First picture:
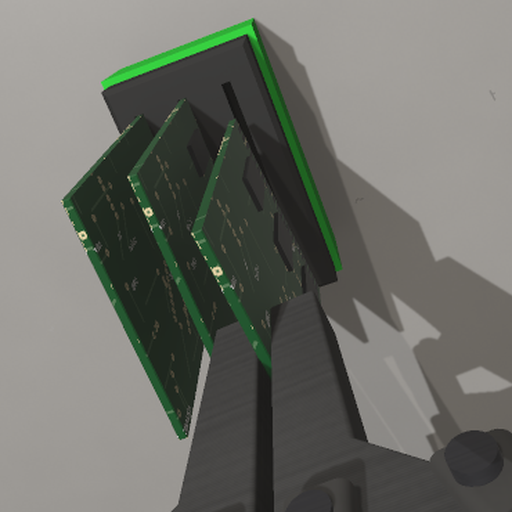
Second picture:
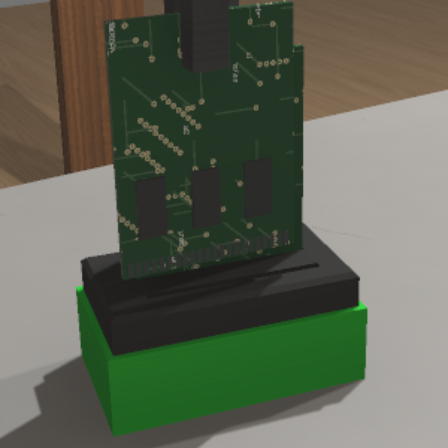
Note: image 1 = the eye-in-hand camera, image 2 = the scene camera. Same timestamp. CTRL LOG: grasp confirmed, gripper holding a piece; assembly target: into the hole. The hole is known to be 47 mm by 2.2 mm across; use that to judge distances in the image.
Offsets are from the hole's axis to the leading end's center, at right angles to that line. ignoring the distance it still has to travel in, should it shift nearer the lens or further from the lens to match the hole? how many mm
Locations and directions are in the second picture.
further from the lens, 3 mm

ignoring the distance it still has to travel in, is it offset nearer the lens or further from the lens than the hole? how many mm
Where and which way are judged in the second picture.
nearer the lens, 3 mm

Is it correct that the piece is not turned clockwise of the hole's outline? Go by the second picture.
Yes

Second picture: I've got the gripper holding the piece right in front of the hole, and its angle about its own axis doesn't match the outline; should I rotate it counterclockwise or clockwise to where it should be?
Rotate it 5° clockwise.
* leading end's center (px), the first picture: (276, 207)
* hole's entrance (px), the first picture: (261, 173)
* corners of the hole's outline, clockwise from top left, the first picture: (221, 84), (229, 81), (298, 254), (289, 257)
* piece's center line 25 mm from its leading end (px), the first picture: (274, 253)
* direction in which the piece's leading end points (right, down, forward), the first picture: [0.03, -0.30, 0.95]
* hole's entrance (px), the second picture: (235, 280)
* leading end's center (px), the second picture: (210, 260)
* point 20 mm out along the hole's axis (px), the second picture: (234, 208)
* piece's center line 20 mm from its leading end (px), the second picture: (208, 185)
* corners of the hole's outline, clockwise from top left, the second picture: (145, 294), (317, 262), (320, 266), (147, 298)
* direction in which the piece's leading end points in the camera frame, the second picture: [0.02, 0.94, 0.33]
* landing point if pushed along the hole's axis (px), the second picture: (211, 287)
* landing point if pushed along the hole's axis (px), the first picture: (275, 196)
